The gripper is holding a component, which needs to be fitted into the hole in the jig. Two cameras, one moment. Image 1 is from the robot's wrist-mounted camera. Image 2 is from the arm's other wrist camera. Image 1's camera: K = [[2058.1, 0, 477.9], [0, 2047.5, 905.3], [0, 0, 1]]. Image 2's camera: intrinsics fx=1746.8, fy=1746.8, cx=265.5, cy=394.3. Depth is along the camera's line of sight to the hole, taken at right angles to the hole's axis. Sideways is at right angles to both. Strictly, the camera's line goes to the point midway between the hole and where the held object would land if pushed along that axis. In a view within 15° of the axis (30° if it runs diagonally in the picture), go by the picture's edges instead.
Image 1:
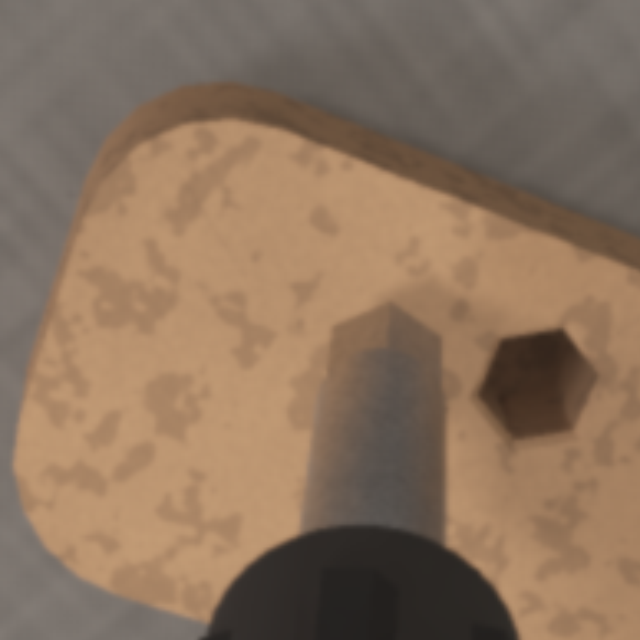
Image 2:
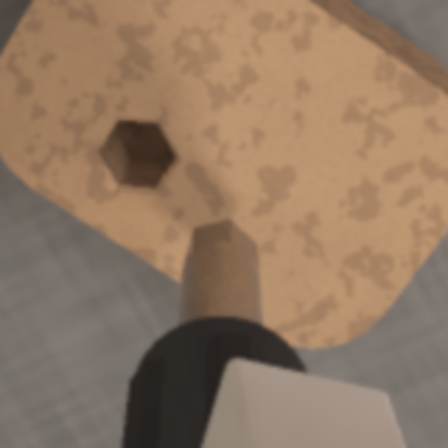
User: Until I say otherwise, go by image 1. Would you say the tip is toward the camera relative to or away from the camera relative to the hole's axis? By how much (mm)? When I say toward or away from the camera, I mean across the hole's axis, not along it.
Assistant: 11 mm toward
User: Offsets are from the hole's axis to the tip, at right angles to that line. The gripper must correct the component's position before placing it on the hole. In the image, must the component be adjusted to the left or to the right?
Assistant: To the right
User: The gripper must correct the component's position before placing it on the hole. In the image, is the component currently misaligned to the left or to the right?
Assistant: To the left
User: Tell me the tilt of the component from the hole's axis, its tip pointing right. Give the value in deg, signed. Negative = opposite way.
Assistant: +7
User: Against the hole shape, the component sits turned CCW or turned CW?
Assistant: CCW
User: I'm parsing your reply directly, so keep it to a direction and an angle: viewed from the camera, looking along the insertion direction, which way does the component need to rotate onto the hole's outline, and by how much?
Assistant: clockwise 17°
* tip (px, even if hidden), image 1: (385, 359)
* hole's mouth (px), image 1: (539, 387)
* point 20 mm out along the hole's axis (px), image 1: (580, 479)
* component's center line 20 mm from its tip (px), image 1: (377, 470)
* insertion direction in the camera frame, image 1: [-0.13, -0.55, 0.82]
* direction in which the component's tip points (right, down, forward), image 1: [-0.01, -0.60, 0.80]
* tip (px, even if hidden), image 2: (220, 252)
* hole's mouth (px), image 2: (136, 156)
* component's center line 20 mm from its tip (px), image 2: (220, 307)
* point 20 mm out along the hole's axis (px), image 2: (108, 205)
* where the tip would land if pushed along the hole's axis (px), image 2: (230, 224)
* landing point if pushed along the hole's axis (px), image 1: (373, 315)
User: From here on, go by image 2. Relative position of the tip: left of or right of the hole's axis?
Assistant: right
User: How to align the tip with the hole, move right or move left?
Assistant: left
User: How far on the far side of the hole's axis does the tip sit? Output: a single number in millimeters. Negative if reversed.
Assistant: +3
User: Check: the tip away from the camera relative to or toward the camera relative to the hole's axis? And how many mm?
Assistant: 3 mm away
